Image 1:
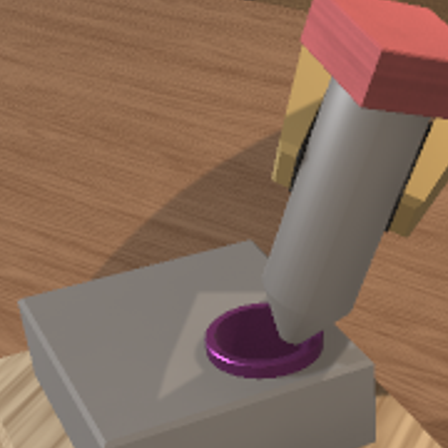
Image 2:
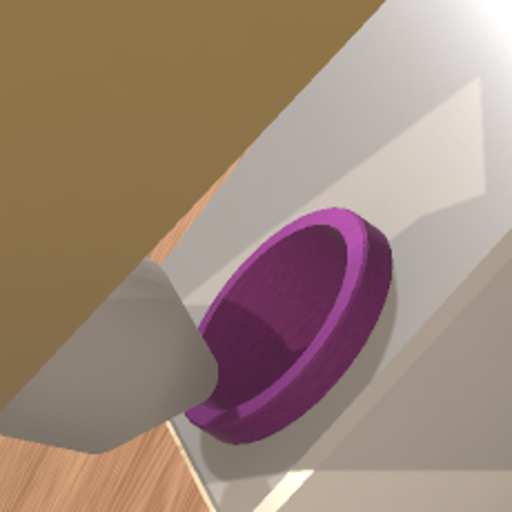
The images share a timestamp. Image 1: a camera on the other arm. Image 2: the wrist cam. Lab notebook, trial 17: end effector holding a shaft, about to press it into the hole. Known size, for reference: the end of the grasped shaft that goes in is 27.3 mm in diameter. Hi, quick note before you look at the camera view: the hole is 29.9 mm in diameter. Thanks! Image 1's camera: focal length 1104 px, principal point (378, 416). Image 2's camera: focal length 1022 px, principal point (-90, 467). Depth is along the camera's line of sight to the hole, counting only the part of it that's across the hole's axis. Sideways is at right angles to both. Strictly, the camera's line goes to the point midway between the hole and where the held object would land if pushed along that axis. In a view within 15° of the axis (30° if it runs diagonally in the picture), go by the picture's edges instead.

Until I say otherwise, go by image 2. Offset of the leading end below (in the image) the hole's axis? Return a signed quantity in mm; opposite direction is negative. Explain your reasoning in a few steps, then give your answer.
Leading end at (199, 378), hole at (263, 317)
Gap along the axis ≈ 3.5 mm
Pushed straight in, it lands at (219, 390)
Its miss has a component of 85.5 px toward the bottom of the picture
Scale that way ≈ 7.28 px/mm
Offset = 85.5 / 7.28 = 11.7 mm
Final answer: 11.7
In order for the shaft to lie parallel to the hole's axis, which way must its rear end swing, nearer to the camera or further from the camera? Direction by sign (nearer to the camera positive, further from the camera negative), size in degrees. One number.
-17
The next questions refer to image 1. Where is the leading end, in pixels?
(291, 336)
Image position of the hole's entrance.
(264, 332)
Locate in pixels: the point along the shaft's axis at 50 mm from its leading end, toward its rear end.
(346, 188)
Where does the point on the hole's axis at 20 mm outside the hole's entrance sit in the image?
(259, 274)
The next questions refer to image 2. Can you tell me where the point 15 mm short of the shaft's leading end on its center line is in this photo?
(116, 356)
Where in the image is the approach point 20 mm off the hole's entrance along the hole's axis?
(152, 244)
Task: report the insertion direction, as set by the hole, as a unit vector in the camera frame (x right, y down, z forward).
[0.85, 0.46, 0.26]
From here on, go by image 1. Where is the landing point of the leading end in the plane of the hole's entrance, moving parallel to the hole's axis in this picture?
(291, 346)
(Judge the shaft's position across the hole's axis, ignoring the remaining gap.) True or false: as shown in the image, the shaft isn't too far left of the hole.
True
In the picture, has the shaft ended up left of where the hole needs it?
No
